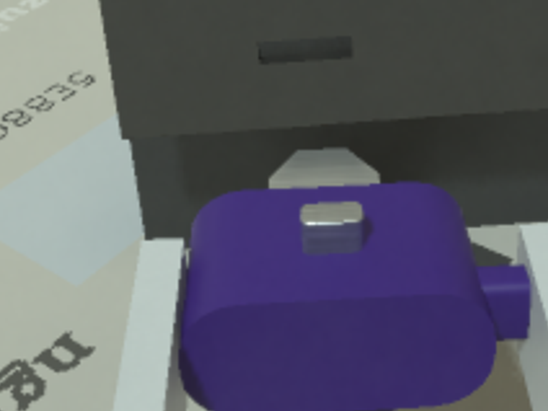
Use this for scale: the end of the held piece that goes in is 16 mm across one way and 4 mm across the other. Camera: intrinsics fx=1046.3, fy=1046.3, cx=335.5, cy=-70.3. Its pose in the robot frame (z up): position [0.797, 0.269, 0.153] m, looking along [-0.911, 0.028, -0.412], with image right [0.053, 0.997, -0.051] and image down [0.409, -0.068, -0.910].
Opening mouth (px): (305, 50)
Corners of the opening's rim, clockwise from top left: (257, 42), (352, 35), (353, 57), (259, 64)
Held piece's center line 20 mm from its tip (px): (328, 237)
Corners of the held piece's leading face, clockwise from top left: (296, 150), (345, 148), (345, 158), (297, 161)
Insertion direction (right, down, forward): [-0.05, -0.41, 0.91]
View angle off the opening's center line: 30.8°
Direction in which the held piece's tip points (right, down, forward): [-0.06, -0.37, 0.93]
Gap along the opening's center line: 24.7 mm
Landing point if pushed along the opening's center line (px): (315, 69)
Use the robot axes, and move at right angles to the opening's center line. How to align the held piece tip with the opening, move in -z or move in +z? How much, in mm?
+z, 4.1 mm
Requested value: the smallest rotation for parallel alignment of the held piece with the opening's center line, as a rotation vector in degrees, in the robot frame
[0, 2, -1]
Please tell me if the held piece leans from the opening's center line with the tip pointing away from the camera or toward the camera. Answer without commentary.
Away
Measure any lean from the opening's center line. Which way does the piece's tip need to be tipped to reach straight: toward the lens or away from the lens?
Toward the lens, by 2.5°.
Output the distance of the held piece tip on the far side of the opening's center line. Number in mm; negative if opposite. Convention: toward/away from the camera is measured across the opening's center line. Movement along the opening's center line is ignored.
+4.1
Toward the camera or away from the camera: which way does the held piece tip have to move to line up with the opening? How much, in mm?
Toward, 4.1 mm
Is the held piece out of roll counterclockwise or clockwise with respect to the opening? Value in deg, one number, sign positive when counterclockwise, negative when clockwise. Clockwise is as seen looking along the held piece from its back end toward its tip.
-2.2
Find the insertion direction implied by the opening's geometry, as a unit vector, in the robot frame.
[-1.00, 0.00, 0.00]
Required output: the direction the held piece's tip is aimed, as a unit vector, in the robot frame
[-1.00, -0.01, -0.04]
